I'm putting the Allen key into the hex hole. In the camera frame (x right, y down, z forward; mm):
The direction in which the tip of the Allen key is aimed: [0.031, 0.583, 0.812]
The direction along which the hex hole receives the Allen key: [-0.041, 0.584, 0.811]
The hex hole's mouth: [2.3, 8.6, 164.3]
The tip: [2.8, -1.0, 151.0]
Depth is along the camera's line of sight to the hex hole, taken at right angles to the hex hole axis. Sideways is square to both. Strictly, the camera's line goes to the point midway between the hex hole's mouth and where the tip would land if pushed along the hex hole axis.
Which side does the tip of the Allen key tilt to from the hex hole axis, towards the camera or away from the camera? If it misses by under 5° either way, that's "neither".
neither
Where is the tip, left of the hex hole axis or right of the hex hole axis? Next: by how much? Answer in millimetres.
Left, 0.2 mm
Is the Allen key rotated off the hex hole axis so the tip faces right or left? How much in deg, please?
Right, 4.1°
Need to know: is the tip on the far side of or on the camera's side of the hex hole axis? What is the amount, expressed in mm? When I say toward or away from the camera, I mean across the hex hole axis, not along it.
0.0 mm
